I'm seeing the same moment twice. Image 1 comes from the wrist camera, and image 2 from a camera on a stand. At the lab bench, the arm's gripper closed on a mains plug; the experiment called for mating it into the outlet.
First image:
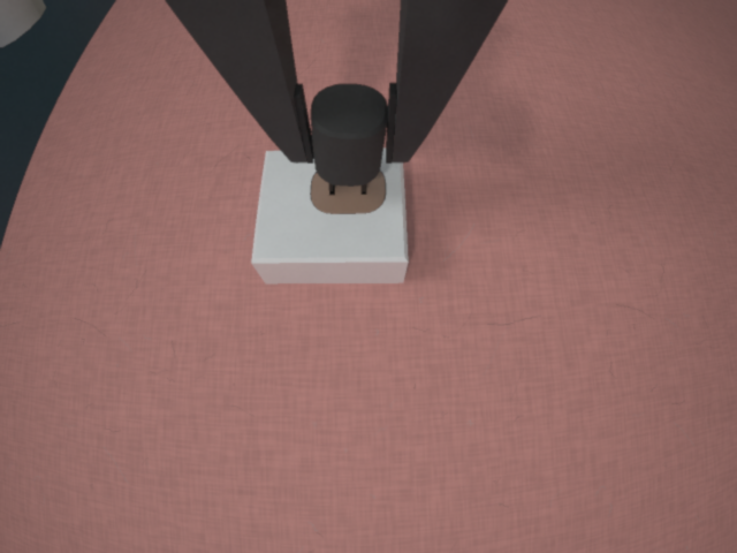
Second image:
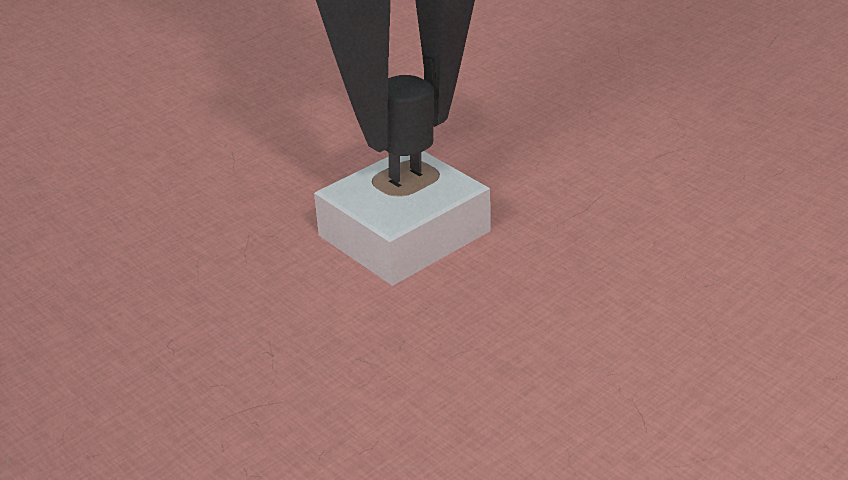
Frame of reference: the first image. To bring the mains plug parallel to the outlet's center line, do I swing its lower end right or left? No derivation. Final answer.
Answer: Right
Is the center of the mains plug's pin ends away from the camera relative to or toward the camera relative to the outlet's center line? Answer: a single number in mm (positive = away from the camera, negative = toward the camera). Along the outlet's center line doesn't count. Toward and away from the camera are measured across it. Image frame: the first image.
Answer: +0.2
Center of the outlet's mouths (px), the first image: x=348, y=187
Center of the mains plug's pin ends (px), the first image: x=347, y=185
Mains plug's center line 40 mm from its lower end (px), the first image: x=349, y=117
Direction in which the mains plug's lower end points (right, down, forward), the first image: [-0.06, 0.35, 0.94]
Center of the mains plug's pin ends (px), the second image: x=405, y=175
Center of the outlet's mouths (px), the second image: x=405, y=177
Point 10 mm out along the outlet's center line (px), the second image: x=404, y=159
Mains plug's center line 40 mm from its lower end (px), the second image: x=404, y=96
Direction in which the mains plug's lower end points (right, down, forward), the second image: [-0.01, 0.84, 0.55]
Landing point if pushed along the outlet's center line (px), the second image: x=405, y=178
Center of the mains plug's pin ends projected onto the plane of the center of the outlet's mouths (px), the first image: x=347, y=187
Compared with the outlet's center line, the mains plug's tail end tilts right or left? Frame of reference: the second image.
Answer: Right
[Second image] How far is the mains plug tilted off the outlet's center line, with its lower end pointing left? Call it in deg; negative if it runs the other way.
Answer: +3
